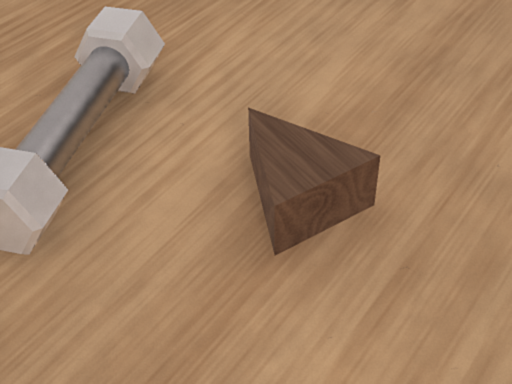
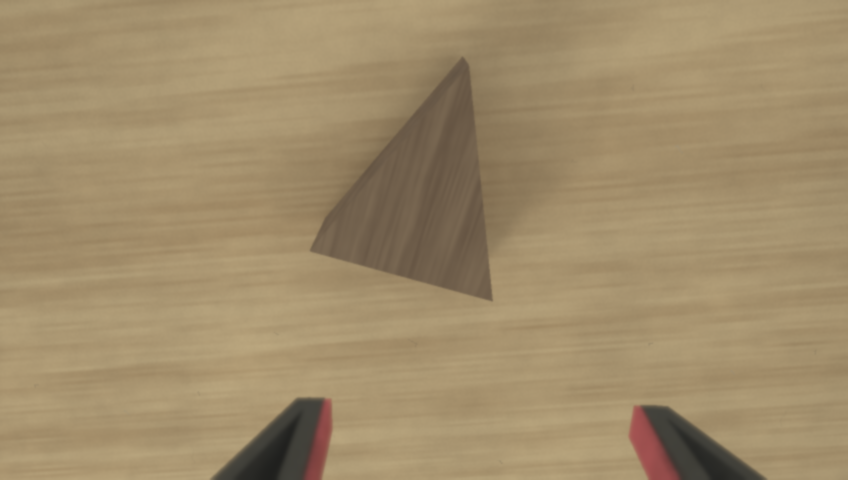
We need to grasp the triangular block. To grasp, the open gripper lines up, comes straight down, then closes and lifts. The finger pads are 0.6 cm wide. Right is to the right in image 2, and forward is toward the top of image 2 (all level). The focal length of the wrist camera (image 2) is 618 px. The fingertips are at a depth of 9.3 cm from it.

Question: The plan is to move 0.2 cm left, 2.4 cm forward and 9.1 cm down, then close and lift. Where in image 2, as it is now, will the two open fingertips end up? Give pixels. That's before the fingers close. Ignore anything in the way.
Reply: (367, 137) and (531, 141)

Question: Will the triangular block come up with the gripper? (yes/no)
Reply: no
